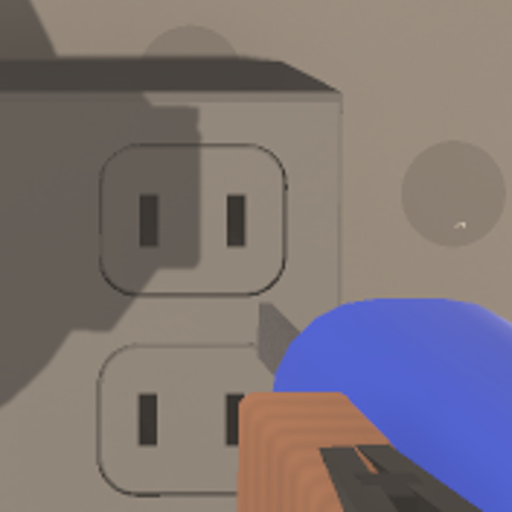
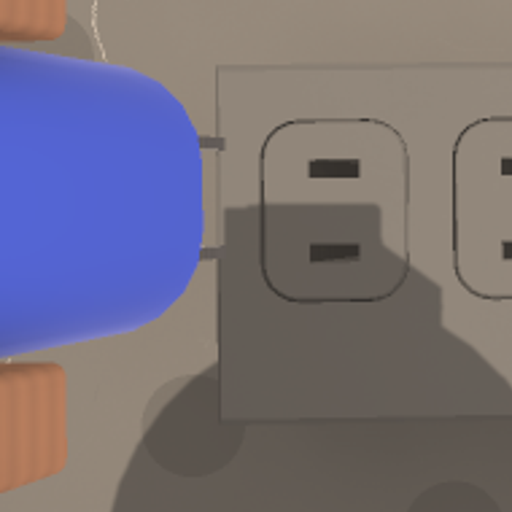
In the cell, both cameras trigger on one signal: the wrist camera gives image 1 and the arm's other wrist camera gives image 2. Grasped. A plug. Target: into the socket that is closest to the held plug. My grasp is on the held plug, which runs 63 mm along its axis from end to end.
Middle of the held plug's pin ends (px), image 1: (317, 328)
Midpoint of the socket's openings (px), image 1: (192, 220)
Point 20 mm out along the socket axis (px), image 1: (252, 280)
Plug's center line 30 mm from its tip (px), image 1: (482, 488)
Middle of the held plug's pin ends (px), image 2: (200, 198)
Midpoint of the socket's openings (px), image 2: (334, 210)
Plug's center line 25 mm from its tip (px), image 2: (36, 200)
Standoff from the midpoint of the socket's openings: 33 mm
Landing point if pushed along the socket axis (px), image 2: (334, 197)
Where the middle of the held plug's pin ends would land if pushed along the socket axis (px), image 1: (207, 220)
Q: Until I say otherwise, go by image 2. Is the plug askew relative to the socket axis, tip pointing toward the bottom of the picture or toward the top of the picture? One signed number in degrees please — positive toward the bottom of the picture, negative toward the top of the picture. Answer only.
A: 0
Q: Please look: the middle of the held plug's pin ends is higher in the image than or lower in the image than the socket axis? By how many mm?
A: Higher, 2 mm
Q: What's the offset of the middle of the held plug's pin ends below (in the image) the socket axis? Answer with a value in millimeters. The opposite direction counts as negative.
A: -2
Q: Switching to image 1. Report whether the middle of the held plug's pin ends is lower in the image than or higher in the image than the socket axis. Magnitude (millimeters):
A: 0 mm
